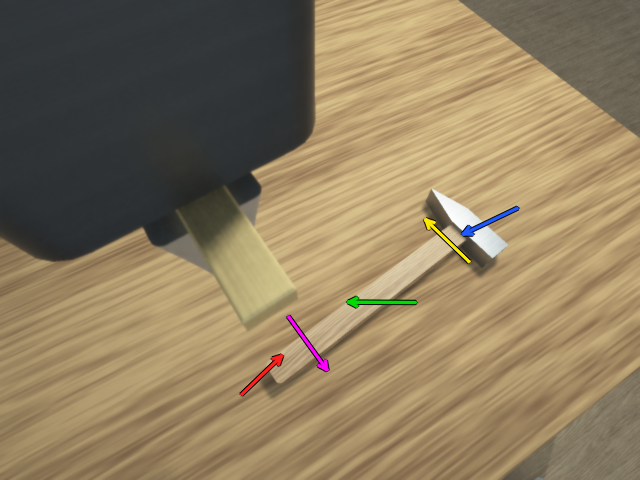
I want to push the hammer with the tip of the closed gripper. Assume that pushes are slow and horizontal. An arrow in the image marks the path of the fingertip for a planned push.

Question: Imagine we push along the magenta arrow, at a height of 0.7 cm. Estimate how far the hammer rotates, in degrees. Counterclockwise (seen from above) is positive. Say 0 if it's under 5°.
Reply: 13

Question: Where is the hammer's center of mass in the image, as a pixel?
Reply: (454, 239)
